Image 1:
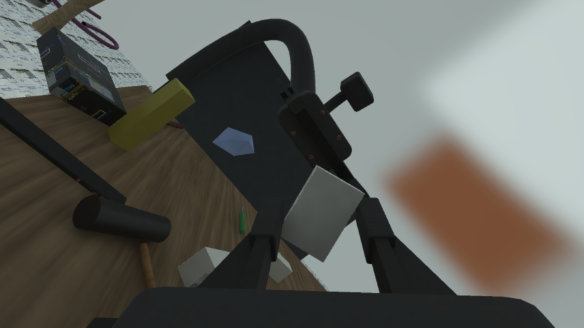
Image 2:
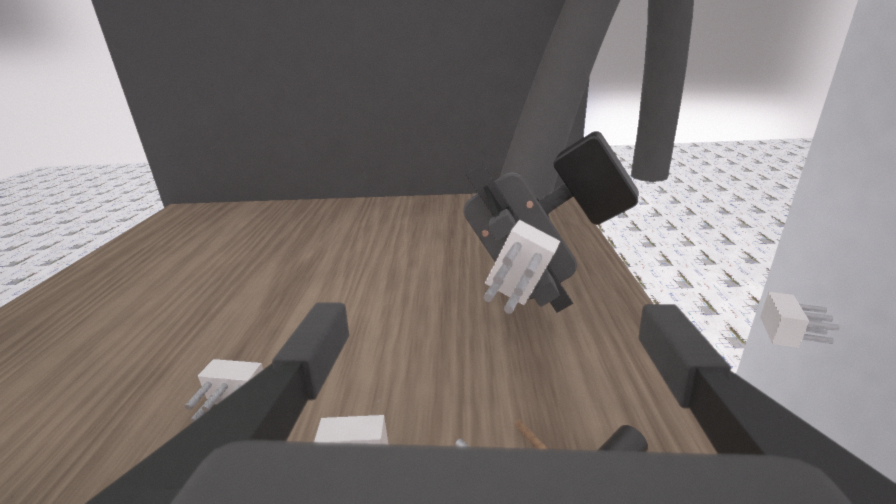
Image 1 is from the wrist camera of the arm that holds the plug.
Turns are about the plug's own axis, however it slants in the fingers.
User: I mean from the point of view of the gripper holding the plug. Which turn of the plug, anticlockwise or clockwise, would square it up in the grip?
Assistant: Anticlockwise
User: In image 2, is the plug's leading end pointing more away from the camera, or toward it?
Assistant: Toward
